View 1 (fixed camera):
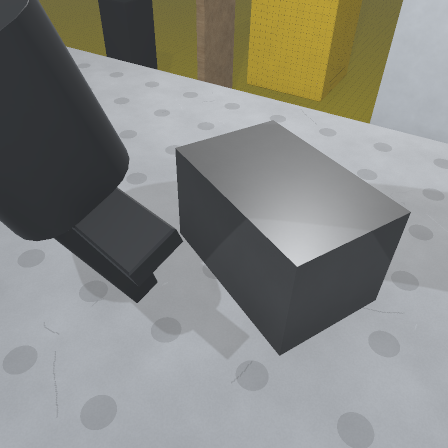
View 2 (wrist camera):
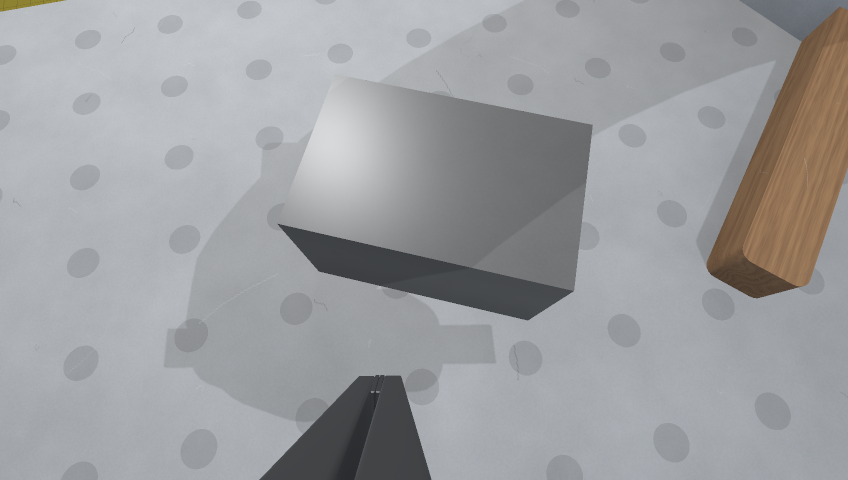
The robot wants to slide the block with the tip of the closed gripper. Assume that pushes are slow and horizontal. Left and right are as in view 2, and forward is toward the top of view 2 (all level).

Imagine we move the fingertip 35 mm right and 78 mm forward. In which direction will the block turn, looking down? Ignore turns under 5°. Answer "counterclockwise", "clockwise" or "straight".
counterclockwise
